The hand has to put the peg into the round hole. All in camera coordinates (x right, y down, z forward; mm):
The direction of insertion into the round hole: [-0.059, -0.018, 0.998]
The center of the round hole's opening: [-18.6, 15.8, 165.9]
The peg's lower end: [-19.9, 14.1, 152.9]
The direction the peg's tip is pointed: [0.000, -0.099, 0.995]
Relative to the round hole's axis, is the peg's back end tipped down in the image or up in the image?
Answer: Down
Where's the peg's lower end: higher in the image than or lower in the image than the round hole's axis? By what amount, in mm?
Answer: 1.9 mm higher
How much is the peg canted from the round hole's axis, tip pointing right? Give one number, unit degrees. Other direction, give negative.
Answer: 3
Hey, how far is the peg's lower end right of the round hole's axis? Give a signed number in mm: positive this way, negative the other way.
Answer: -2.1
